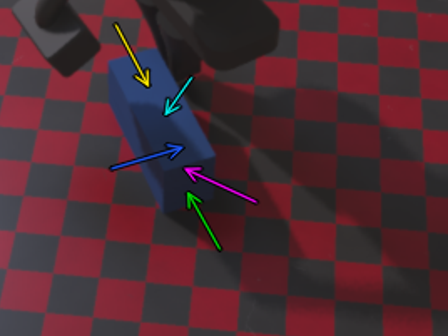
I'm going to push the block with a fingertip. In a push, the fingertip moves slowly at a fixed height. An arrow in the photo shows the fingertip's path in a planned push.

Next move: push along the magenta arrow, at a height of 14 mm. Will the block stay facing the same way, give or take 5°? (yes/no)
no
